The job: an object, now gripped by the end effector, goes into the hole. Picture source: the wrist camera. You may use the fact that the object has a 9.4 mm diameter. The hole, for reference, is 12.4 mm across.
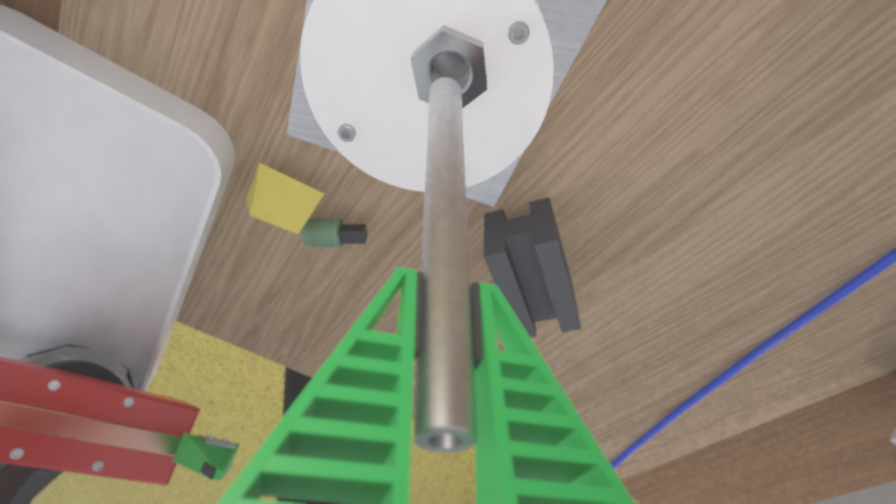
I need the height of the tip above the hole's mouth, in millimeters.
9.7
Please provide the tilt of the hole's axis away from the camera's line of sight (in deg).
20.3
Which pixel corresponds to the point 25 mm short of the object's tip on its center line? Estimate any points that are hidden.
(445, 140)
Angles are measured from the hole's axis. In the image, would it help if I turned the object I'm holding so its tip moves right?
Yes
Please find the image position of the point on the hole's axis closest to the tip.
(447, 86)
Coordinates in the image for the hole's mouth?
(449, 74)
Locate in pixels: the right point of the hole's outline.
(469, 78)
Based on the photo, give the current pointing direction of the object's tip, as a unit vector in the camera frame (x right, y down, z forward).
[0.00, -0.74, 0.68]
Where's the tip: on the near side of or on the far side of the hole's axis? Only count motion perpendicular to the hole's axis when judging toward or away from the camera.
far side
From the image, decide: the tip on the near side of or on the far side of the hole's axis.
far side
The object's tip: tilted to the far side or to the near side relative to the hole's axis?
near side
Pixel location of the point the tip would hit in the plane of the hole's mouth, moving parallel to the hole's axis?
(447, 80)
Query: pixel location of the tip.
(445, 92)
